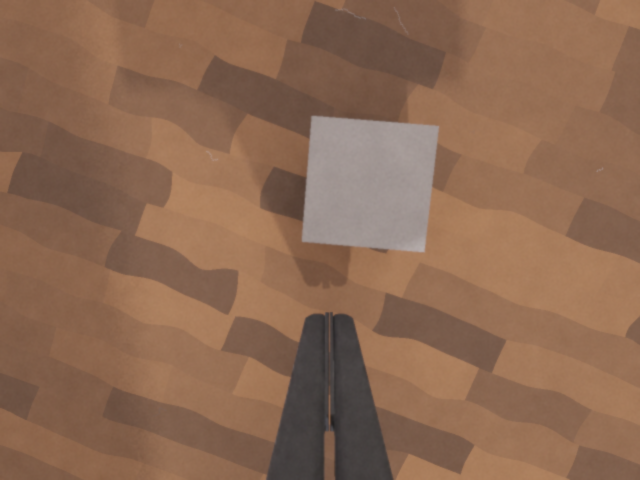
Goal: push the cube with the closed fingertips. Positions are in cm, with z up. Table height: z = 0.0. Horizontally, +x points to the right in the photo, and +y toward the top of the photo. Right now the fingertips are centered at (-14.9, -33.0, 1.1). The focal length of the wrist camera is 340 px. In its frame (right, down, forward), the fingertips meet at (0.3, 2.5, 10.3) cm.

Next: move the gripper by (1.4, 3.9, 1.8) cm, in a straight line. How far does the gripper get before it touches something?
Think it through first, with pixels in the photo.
Path of the gripper's tip: (329, 321) to (387, 186)
Height above the table: 1.1 cm to 2.9 cm
After 2.5 cm, a finger hits the cube at (362, 243).
Answer: About 2.5 cm
